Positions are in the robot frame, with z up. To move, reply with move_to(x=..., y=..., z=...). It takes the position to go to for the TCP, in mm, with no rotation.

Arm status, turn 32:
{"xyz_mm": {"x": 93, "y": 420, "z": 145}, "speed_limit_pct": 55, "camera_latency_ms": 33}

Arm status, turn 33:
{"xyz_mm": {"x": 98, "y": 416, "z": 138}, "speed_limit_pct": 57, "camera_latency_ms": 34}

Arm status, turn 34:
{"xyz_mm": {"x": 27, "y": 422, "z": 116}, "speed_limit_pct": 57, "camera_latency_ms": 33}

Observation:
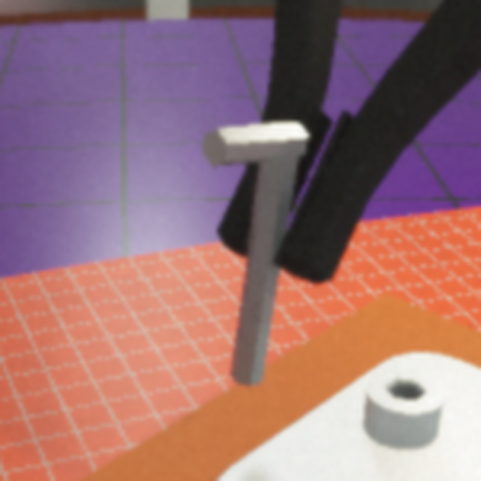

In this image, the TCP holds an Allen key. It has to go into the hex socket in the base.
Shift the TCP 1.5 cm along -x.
move_to(x=12, y=422, z=116)
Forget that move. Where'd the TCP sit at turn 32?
{"x": 93, "y": 420, "z": 145}
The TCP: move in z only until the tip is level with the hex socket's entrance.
move_to(x=27, y=422, z=115)
